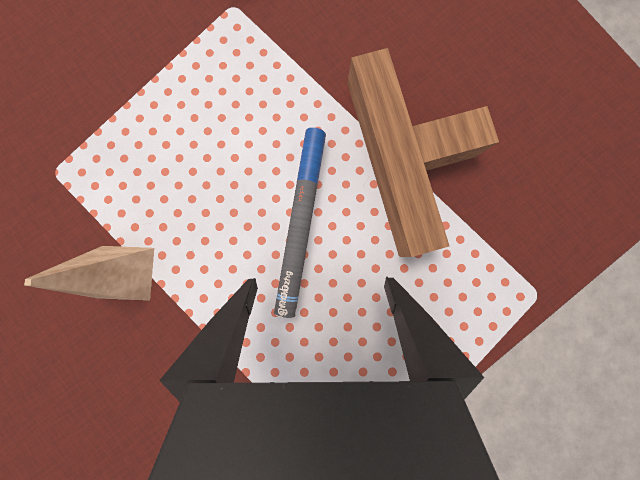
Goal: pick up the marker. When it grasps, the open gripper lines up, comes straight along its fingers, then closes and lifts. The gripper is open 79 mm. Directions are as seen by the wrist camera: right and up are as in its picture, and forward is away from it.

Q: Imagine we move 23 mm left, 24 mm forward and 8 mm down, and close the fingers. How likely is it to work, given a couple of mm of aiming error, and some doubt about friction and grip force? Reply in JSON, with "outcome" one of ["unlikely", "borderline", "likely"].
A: {"outcome": "borderline"}

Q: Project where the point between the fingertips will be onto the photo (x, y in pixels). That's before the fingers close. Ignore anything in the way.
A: (288, 286)

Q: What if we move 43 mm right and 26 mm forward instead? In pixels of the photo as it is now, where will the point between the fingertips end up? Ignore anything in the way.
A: (379, 275)

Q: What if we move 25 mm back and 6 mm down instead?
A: (320, 303)

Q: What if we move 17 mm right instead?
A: (348, 282)

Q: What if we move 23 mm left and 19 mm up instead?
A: (283, 252)

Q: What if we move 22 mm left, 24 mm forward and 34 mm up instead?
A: (290, 228)
